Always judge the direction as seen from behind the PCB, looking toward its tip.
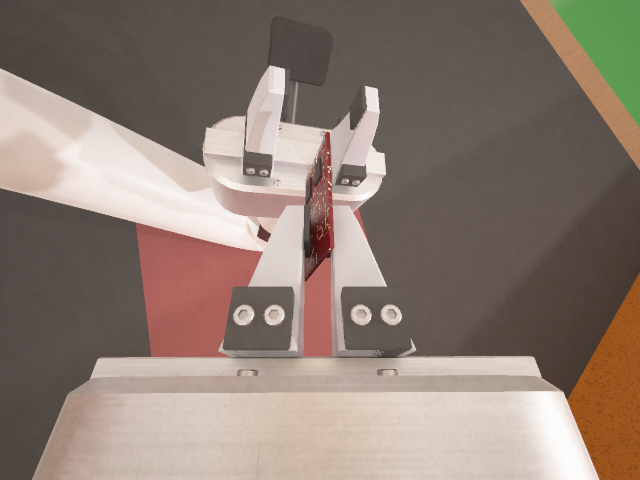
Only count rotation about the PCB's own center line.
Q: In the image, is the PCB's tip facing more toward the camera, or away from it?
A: Away
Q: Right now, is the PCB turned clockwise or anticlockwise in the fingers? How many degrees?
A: Clockwise, 19°
